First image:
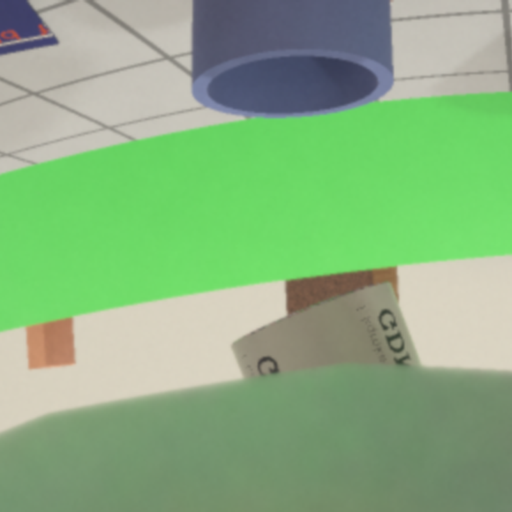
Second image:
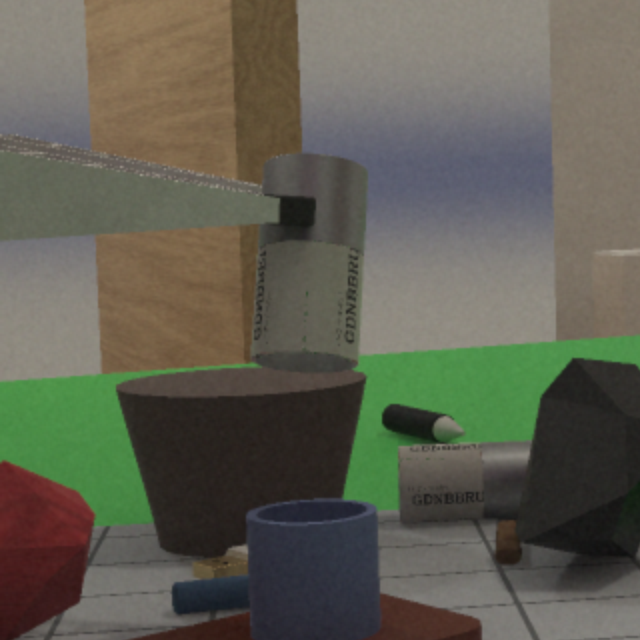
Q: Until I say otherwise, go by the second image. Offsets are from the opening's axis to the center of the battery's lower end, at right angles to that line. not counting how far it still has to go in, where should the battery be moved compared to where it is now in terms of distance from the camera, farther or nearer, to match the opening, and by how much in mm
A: nearer, 1.5 mm

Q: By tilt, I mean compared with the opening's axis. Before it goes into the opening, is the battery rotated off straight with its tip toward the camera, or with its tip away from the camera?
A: It's rotated with its tip toward the camera.

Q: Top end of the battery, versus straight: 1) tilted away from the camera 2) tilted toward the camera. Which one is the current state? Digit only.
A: 1

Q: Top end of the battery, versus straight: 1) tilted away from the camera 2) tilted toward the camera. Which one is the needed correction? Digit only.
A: 2

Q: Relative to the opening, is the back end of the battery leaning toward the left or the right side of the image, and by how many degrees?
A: Toward the right side, 5.2 degrees

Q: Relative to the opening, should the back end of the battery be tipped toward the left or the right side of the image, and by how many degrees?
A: Toward the left side, 5.2 degrees

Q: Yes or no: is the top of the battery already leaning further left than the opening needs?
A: no
